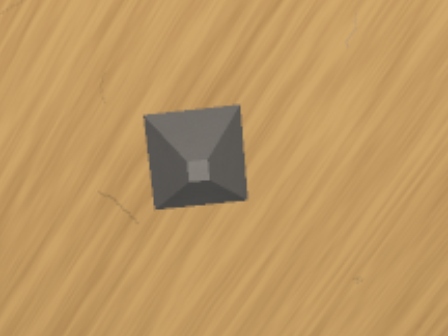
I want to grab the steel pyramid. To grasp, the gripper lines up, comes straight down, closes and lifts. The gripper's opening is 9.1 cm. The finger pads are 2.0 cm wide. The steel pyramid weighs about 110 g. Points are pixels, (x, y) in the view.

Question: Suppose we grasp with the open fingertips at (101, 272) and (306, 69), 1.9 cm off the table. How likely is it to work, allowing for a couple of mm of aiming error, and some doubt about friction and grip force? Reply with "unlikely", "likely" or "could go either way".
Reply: could go either way
